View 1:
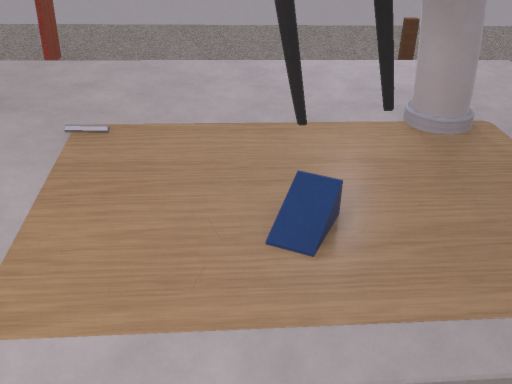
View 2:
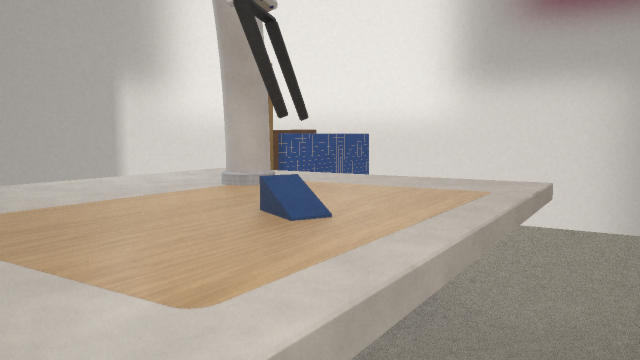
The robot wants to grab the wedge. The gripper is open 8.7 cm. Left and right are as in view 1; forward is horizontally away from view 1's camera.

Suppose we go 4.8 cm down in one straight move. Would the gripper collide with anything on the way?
No
